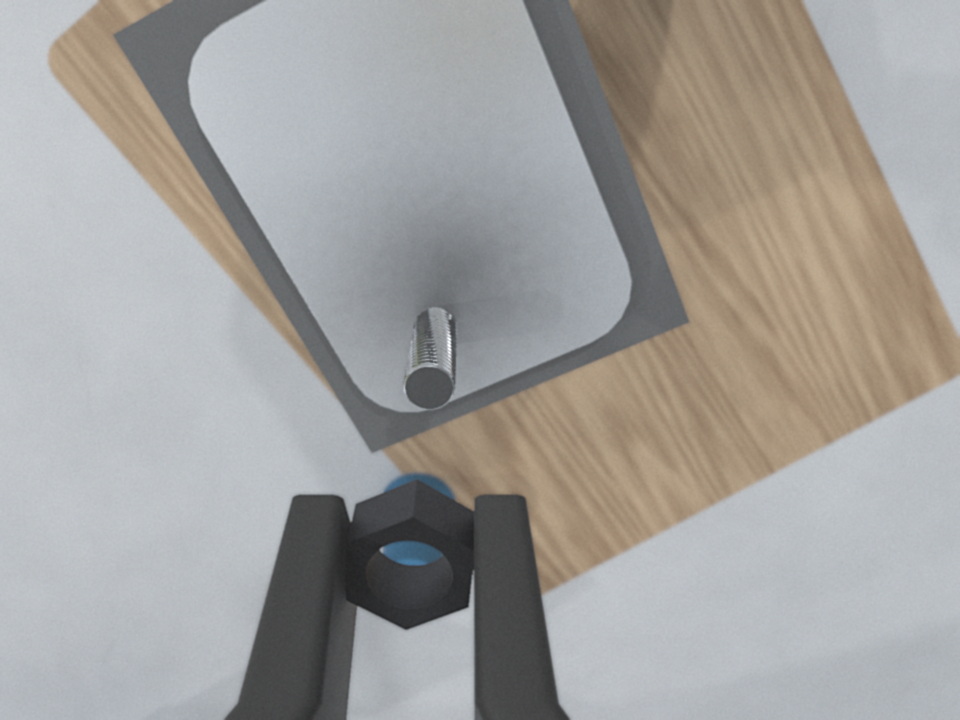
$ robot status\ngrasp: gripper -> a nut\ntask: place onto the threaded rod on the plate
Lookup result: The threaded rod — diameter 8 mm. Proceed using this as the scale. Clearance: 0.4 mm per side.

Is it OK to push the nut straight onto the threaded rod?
Yes. It's lined up and straight, so guide it straight on.

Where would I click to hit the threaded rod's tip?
(429, 388)

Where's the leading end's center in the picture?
(413, 533)

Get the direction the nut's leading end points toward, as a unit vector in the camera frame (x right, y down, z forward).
[0.00, -0.42, 0.91]

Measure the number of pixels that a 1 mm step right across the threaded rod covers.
6.6

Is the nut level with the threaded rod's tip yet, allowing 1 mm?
no

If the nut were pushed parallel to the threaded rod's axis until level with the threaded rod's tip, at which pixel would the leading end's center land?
(429, 388)

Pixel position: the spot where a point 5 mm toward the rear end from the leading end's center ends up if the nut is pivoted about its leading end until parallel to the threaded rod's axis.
(410, 564)
